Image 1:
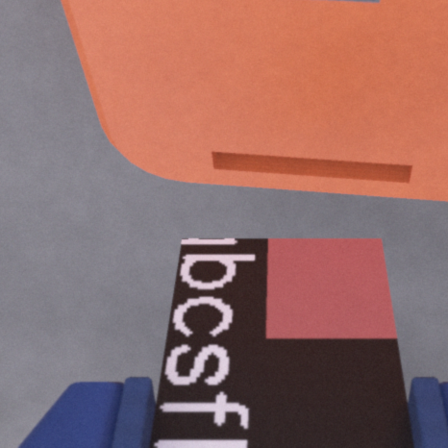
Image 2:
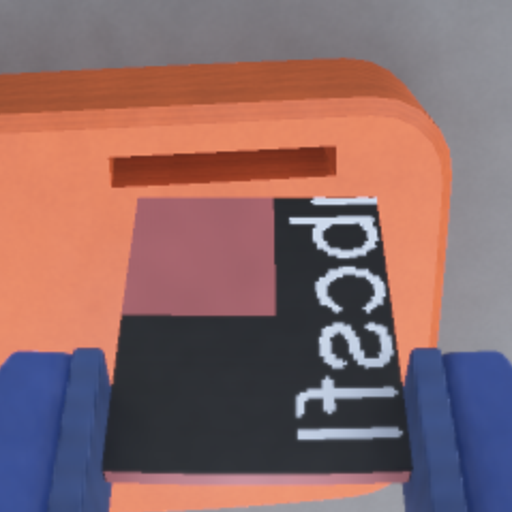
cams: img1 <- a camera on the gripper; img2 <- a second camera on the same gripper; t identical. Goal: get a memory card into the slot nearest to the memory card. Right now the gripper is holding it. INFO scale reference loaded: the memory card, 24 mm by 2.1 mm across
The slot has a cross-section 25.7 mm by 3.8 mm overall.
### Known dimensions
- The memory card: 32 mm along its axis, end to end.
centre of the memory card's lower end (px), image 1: (281, 243)
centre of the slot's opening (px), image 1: (310, 167)
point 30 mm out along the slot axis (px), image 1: (288, 392)
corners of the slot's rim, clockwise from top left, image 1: (211, 151), (412, 165), (409, 183), (213, 169)
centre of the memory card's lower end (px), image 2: (257, 203)
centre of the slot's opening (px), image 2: (223, 167)
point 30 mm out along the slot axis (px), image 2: (248, 308)
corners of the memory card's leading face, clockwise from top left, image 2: (138, 195), (376, 195), (374, 210), (139, 210)
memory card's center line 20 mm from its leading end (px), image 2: (257, 360)
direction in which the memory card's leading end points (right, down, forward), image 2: [0.00, -0.61, 0.79]
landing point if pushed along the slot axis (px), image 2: (247, 160)
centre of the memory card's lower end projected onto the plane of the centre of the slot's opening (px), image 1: (290, 169)

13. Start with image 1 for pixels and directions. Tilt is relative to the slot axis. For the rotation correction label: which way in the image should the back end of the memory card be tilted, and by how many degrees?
Left, 5°

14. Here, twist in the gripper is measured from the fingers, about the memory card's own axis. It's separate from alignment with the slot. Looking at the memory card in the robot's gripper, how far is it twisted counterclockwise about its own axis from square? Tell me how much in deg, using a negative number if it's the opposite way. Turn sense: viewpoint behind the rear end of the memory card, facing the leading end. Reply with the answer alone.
0

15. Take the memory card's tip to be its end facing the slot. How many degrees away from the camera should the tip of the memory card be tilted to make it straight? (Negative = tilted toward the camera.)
-17°

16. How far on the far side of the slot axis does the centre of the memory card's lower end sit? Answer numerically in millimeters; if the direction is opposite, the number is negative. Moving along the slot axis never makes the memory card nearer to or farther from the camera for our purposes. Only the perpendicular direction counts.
+1

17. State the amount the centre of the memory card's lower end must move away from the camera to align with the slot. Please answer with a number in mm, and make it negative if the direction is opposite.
-1

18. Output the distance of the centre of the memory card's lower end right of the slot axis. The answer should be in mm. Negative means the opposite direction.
-3

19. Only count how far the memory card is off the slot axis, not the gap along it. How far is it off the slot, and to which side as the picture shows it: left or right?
3 mm to the left

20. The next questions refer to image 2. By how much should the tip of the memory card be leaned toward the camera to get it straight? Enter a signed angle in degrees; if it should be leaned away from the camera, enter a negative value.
-16°

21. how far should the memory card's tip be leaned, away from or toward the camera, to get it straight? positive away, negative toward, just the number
+16°
